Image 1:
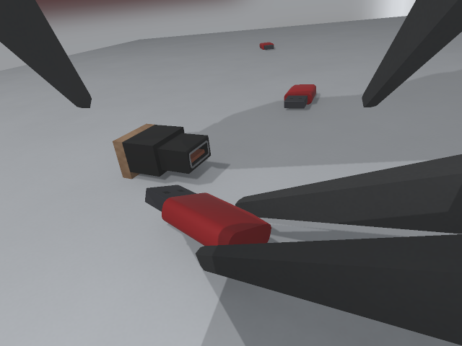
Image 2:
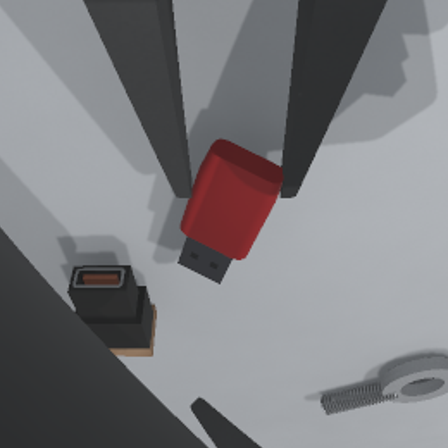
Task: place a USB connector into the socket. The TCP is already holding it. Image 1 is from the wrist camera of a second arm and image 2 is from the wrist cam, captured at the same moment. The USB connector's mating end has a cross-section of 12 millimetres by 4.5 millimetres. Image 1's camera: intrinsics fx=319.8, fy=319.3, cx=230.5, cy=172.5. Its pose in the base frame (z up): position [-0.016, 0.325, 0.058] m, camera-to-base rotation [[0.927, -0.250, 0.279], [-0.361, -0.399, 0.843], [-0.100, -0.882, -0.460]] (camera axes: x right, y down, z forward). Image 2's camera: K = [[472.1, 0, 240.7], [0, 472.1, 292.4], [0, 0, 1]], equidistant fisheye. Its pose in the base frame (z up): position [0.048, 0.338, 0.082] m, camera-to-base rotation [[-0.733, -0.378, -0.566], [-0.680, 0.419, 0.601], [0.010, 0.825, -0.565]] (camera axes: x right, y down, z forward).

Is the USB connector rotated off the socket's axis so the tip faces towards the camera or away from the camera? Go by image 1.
away
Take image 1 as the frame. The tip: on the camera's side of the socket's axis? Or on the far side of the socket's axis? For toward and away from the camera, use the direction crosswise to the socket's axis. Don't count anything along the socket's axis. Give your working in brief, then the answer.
Image 1: tip at [161, 192], socket at [199, 154]
Image 2: tip at [201, 268], socket at [98, 277]
Let g be the gap along the axis, d the offset away from image 1's camera, and s the offset downward in image 1
s ≈ 15.1 mm
In image 1 it looks -10.3 mm out along the axis: 0.85 g + 0.52 d - 0.04 s = -10.3
In image 2 it looks 25.0 mm across the axis (right is positive): -0.52 d + 0.85 s = 25.0
Solving: g = 2.9 mm, d = -23.4 mm
So: camera's side
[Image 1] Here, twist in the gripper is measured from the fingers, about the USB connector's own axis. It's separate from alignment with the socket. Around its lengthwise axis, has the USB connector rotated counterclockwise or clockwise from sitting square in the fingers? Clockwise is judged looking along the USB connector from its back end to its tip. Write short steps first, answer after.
Across its tip, its midline runs from [161, 199] to [162, 186]
Square in the fingers, that would run from [163, 198] to [160, 186]
So it's rolled about 21° clockwise
So: clockwise
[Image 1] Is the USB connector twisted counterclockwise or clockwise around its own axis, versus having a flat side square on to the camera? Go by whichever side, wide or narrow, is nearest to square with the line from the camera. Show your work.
Across its tip, its midline runs from [161, 199] to [162, 186]
Square to the camera, that would run from [158, 199] to [165, 186]
So it's rolled about 28° counterclockwise
So: counterclockwise
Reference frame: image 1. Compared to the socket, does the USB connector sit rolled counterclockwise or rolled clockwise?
clockwise
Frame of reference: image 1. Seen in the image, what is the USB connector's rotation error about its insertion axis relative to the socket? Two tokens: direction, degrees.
clockwise 21
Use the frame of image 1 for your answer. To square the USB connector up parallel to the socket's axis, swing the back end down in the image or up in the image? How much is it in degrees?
10° up
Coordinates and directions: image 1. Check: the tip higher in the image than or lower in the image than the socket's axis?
lower
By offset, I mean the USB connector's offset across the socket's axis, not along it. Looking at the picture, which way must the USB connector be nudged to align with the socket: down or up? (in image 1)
Up
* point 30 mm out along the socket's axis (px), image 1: [274, 162]
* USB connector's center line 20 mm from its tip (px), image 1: [204, 215]
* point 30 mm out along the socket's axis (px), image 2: [68, 196]
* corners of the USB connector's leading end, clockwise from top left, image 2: [184, 252], [225, 272], [219, 285], [177, 263]
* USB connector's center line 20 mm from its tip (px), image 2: [224, 215]
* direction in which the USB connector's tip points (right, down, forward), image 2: [-0.31, 0.55, 0.78]
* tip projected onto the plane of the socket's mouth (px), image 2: [202, 275]
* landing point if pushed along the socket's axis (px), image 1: [154, 191]
